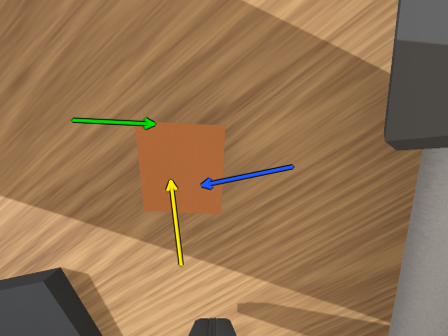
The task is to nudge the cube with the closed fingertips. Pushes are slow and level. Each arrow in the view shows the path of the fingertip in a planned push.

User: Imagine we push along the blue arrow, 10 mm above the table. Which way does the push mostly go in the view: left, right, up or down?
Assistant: left

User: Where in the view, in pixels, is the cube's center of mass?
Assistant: [186, 167]

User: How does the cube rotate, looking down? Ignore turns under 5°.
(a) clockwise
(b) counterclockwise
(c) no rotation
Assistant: a
